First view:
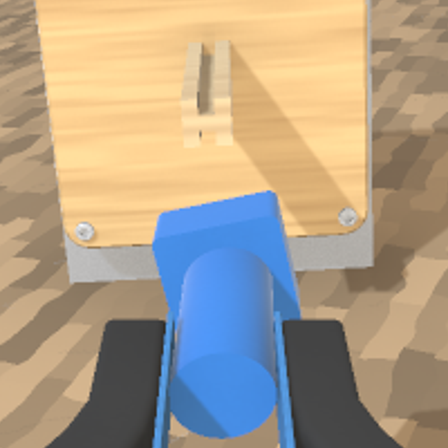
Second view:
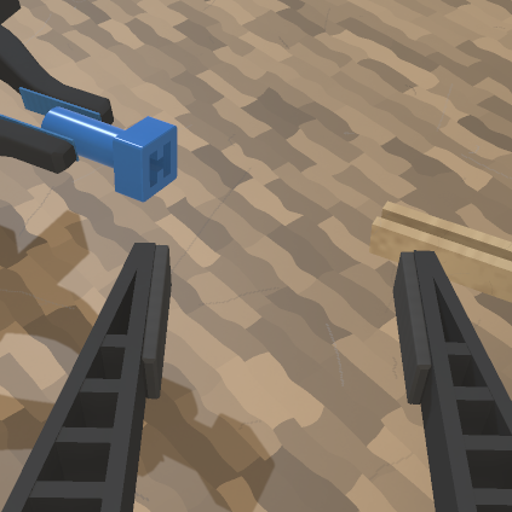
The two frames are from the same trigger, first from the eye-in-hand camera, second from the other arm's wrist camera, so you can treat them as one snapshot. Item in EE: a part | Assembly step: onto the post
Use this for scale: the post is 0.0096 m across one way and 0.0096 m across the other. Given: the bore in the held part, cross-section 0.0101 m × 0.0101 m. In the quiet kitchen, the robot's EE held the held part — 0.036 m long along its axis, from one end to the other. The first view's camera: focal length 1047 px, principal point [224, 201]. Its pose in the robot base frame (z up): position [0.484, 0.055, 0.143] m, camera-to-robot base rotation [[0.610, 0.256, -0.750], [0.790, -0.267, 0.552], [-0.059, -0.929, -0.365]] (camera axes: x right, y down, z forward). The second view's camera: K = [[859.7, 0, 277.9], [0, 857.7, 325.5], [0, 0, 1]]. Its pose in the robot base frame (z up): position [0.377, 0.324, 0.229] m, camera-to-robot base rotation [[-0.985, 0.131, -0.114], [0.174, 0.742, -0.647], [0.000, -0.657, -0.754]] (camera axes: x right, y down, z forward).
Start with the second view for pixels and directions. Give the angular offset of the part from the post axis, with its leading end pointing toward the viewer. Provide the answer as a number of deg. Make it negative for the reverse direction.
1
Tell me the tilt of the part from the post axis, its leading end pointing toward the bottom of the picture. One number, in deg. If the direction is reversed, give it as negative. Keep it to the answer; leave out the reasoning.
1
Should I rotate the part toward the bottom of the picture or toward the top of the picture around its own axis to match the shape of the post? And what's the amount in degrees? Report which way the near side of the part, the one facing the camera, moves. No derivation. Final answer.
down, 10°
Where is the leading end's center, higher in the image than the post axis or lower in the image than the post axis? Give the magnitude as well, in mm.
lower, 3.0 mm
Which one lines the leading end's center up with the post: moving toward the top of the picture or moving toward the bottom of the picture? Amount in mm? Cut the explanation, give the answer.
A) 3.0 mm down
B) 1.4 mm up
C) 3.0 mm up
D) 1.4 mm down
C
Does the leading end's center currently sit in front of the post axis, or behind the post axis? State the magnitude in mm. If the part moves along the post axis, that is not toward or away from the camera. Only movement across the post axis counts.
in front, 2.7 mm
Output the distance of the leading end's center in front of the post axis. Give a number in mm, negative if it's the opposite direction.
2.7
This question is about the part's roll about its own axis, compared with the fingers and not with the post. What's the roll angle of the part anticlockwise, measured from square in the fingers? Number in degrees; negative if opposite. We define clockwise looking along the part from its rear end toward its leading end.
13
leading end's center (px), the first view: [229, 255]
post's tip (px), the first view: [206, 123]
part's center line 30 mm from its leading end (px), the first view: [223, 366]
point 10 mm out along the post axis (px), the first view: [206, 138]
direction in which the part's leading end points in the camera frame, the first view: [0.03, -0.37, 0.93]
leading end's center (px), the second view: [160, 164]
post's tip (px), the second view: [378, 226]
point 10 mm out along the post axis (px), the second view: [342, 214]
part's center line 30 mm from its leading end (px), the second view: [72, 132]
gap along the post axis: 62.4 mm
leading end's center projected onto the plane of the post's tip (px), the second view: [371, 237]
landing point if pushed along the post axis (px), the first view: [227, 123]
